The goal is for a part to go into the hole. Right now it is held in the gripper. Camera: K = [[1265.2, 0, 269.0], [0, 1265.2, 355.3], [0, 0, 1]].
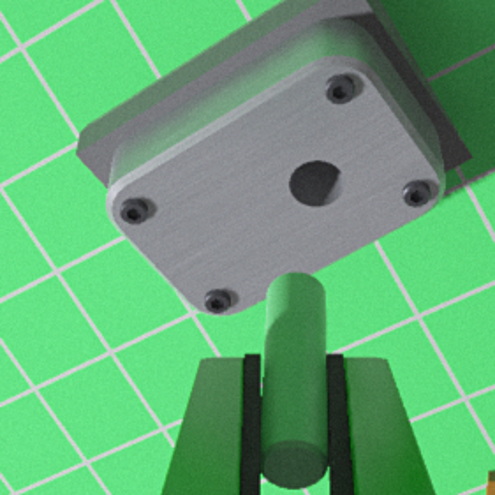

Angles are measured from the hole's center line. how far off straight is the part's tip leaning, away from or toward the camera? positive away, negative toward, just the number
+3°
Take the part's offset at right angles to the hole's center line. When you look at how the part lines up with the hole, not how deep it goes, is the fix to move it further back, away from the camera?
No
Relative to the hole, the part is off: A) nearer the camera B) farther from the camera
B
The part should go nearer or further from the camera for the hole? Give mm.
Nearer, 2.5 mm.
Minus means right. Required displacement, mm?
-3.7 mm
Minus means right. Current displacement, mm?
3.7 mm
